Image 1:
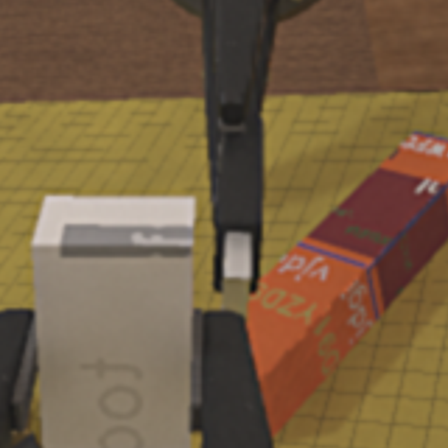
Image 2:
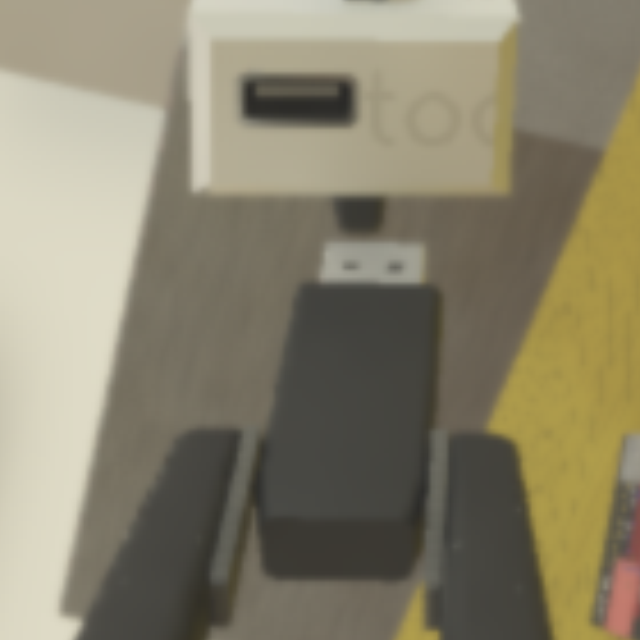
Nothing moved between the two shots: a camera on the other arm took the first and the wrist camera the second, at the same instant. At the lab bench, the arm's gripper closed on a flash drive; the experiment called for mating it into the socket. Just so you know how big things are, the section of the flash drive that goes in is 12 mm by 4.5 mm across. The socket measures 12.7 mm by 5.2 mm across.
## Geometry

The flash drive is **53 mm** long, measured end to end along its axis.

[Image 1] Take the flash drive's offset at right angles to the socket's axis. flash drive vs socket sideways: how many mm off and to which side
21 mm, right

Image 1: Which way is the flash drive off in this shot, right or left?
It's off to the right.

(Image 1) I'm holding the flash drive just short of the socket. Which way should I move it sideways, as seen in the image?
Left.

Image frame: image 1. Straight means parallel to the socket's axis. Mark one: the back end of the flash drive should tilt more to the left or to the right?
left

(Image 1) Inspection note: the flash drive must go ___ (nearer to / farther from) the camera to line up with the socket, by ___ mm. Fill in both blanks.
Nearer to, 9 mm

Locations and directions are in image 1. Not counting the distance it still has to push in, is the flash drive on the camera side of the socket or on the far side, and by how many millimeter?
On the far side, 9 mm.

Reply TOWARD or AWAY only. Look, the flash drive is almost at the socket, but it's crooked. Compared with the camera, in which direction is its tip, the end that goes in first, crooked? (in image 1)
AWAY
